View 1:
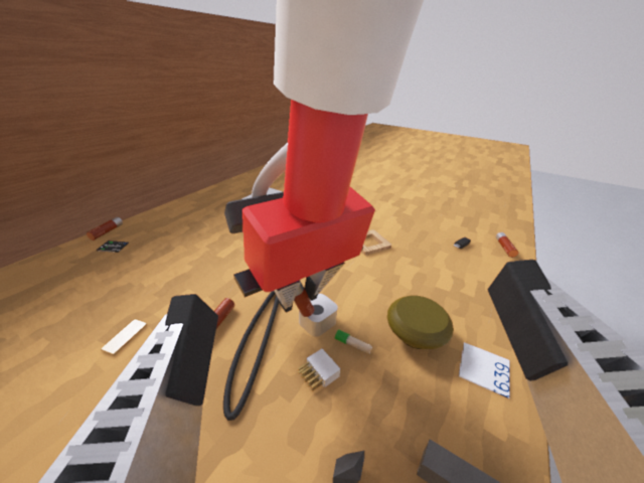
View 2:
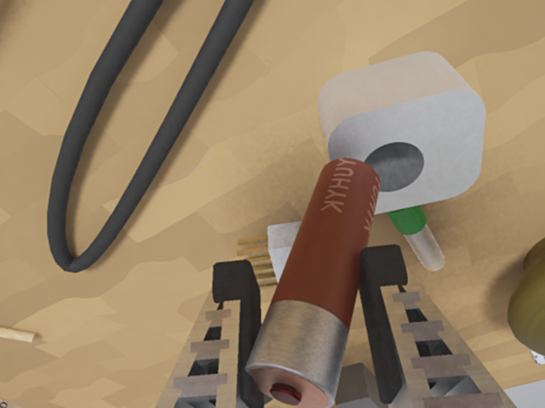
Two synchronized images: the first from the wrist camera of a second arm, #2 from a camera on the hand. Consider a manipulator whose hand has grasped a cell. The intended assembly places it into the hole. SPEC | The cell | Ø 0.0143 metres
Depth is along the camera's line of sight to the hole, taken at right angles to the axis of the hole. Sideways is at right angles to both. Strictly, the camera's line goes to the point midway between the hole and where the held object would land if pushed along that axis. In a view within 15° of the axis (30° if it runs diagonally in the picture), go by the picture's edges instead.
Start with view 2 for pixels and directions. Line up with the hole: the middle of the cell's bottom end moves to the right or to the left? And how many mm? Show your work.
Tip at [349, 181], hole at [392, 168]
Gap along the axis ≈ 3.8 mm
Pushed straight in, it lands at [347, 171]
Its miss has a component of 44.0 px to the left
Scale that way ≈ 4.24 px/mm
Offset = 44.0 / 4.24 = 10.4 mm
Final answer: right, 10.4 mm

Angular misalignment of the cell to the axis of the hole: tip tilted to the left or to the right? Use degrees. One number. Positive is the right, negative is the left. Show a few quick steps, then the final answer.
Tip at [349, 181]
50 mm back along its center line: [287, 389]
If it were straight, that would be at [409, 399]
The difference has a component of 113.3 px to the left
At about 6.69 px/mm, that's 113.3 / 6.69 = 16.9 mm
Its tail end leans asin(16.9 / 50) = 20° that way, so its tip points to the right
Final answer: 20

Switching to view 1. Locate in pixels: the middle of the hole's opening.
[316, 309]

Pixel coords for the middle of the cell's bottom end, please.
[307, 310]

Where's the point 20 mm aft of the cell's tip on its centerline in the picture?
[301, 300]

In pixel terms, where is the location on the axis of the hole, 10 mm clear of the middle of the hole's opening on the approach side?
[317, 302]

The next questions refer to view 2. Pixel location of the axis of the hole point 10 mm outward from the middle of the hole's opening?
[403, 194]

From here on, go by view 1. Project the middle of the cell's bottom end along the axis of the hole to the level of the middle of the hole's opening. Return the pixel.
[307, 313]

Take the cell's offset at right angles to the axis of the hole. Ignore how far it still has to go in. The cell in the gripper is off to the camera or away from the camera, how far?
To the camera, 5.8 mm.
